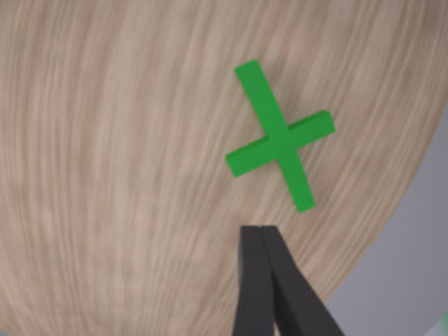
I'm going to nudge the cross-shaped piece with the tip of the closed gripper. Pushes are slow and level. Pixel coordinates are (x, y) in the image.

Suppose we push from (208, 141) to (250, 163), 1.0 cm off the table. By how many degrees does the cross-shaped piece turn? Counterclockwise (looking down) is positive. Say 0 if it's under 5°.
21
